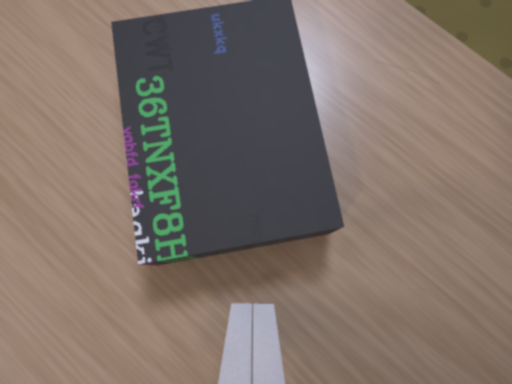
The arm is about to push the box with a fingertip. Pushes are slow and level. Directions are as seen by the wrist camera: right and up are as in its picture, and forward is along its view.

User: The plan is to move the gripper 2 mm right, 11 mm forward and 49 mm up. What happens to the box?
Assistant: It slides, and turns counterclockwise by about 5° (seen from above).

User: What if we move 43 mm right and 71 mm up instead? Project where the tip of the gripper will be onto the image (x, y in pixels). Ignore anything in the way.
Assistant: (379, 108)
